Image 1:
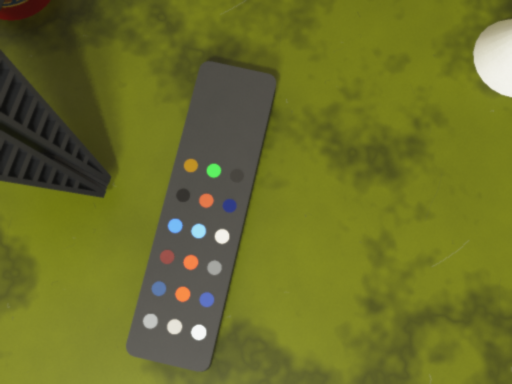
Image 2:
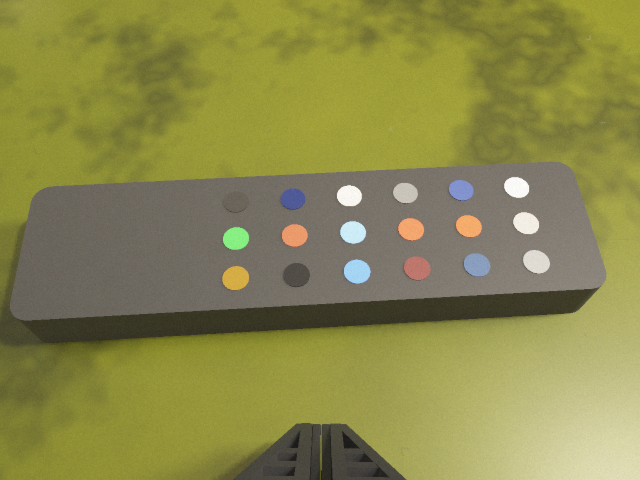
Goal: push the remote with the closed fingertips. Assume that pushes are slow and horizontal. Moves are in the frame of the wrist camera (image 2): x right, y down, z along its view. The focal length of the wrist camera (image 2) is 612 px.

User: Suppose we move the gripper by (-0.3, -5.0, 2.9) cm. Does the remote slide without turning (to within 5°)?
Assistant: Yes.

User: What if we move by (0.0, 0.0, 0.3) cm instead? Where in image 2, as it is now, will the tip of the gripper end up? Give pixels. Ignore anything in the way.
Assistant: (320, 446)

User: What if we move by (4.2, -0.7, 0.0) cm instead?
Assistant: (498, 421)

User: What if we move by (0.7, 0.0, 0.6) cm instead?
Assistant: (348, 442)

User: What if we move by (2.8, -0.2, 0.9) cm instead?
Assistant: (431, 428)

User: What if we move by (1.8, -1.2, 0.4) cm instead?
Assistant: (393, 396)
